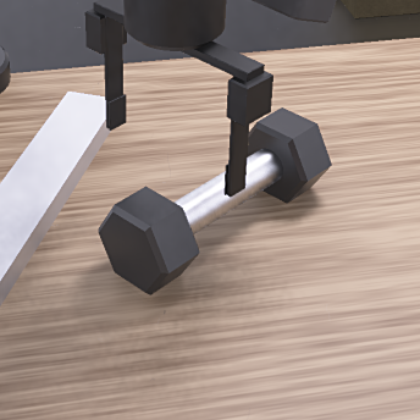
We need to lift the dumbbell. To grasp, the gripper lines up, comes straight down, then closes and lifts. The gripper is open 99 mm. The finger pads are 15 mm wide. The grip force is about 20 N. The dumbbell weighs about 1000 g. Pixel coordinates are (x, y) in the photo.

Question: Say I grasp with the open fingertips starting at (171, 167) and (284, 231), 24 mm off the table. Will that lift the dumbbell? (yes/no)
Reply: yes
